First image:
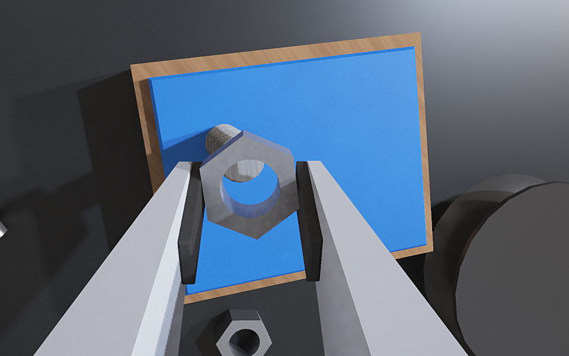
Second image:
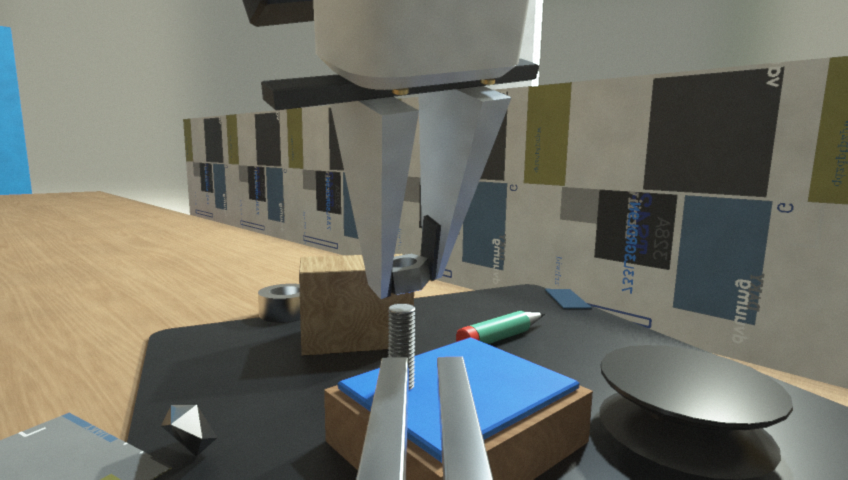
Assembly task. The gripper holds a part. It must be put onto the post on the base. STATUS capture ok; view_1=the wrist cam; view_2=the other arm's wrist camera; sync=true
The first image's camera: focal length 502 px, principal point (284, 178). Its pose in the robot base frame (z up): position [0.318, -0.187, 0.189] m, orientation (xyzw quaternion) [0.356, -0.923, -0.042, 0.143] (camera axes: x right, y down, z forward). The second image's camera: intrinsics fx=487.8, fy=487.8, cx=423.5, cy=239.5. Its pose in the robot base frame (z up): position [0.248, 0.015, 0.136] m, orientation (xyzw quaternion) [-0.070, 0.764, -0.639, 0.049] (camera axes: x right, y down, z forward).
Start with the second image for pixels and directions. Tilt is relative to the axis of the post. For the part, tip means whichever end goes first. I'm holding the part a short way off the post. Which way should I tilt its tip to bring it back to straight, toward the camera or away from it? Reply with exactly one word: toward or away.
toward
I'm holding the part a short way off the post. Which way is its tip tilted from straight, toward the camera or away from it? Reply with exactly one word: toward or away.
away
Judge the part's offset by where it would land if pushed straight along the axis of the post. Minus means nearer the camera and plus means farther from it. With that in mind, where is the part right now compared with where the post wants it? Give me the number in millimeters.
-2.2 mm
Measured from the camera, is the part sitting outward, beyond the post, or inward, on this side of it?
Inward
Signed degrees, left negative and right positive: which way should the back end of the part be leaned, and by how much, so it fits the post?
+7°
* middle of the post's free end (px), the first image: (241, 159)
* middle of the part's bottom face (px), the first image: (250, 178)
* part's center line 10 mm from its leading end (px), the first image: (250, 188)
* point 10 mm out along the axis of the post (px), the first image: (248, 166)
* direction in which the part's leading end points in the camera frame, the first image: [-0.07, -0.21, 0.97]
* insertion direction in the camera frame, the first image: [-0.23, -0.18, 0.96]
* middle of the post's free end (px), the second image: (401, 307)
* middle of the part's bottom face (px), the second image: (405, 284)
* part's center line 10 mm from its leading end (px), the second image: (402, 262)
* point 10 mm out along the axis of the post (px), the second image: (401, 285)
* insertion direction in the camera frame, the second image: [-0.01, 0.98, 0.18]
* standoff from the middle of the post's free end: 11.1 mm
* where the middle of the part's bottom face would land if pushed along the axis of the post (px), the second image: (405, 309)
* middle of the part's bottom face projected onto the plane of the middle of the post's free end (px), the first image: (242, 170)
